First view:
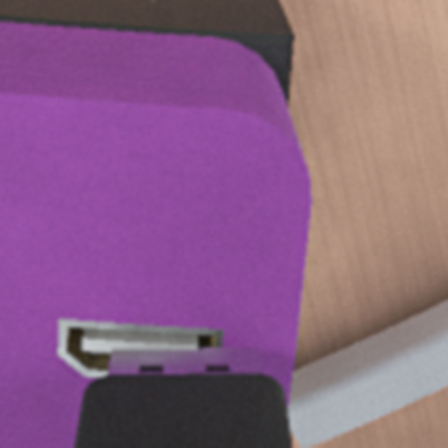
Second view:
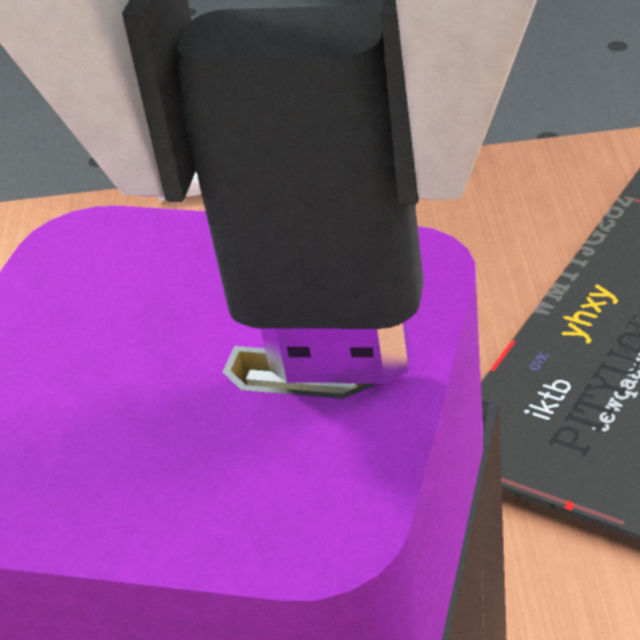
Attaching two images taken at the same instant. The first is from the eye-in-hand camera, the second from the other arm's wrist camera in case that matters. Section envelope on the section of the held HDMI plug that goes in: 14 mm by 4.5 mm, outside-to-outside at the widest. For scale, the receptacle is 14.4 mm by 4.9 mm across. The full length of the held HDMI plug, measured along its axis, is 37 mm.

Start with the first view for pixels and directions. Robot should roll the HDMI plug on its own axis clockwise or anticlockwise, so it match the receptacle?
clockwise
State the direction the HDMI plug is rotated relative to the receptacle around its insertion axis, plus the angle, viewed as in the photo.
counterclockwise, 5°
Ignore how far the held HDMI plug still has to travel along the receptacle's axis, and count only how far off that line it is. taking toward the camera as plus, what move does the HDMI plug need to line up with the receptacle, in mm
+0.8 mm
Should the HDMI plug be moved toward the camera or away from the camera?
toward the camera
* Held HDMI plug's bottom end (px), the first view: (185,367)
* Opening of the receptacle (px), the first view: (140,352)
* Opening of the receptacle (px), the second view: (300,373)
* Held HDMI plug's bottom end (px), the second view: (339,369)
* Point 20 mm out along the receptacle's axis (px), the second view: (273,211)
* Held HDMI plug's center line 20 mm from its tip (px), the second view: (311,203)
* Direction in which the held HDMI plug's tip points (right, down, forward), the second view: [0.07, 0.77, 0.64]
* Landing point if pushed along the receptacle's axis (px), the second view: (341,380)
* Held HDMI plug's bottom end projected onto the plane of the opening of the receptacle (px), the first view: (184,359)
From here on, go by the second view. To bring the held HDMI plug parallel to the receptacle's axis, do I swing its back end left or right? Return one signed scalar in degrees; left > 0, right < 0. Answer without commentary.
-1
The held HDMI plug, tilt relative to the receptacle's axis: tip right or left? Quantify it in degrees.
1° right
